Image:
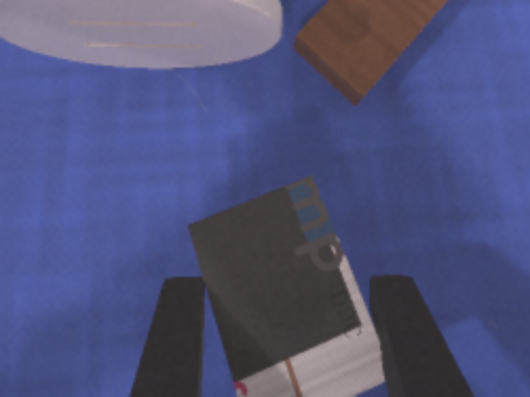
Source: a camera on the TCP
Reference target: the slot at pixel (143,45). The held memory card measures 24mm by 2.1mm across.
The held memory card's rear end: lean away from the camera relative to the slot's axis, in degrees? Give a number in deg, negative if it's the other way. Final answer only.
-7
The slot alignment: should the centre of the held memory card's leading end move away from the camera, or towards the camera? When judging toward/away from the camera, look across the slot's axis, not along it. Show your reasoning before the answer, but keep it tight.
Leading end at (250, 200), slot at (143, 45)
Gap along the axis ≈ 29.7 mm
Pushed straight in, it lands at (251, 38)
Its miss has a component of 10.7 px towards the camera
Scale that way ≈ 1.32 px/mm
Offset = 10.7 / 1.32 = 8.1 mm
So: away
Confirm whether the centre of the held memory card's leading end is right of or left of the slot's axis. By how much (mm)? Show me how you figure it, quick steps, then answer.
Leading end at (250, 200), slot at (143, 45)
Gap along the axis ≈ 29.7 mm
Pushed straight in, it lands at (251, 38)
Its miss has a component of 108.2 px right
Scale that way ≈ 4.87 px/mm
Offset = 108.2 / 4.87 = 22.2 mm
So: right, 22.2 mm
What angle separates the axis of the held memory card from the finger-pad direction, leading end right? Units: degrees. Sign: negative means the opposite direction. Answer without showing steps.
-20
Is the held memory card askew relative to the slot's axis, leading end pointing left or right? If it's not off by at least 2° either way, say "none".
left
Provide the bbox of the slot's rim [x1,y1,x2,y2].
[84, 42, 201, 48]
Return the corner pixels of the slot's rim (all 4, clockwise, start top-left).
(84, 42), (200, 44), (201, 48), (86, 46)
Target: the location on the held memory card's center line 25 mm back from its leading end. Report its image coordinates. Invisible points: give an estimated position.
(305, 358)
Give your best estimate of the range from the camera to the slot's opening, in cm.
14.8 cm
